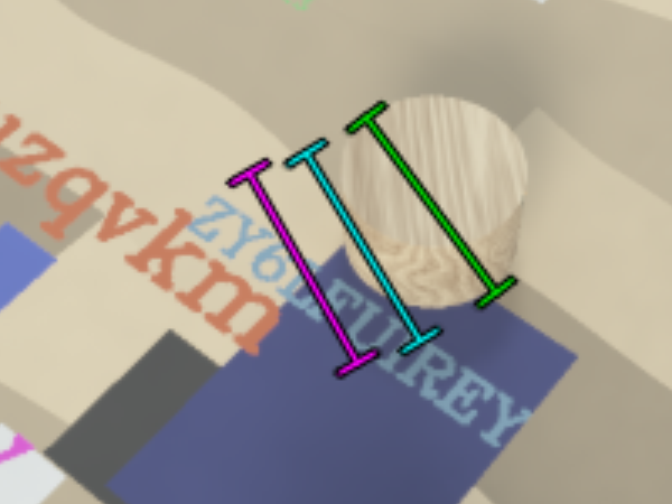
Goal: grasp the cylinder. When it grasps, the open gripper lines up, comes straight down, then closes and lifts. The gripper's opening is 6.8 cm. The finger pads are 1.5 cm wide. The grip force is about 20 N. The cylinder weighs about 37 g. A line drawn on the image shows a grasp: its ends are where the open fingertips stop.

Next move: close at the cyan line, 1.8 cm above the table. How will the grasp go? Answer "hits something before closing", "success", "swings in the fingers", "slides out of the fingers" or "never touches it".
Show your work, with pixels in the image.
Open fingertips: (306, 153) and (420, 340)
Way in: clear.
The fingers overlap it by 1.2 cm from their tips.
They meet a corner or a slope.
That's too steep for friction to hold.
Answer: slides out of the fingers
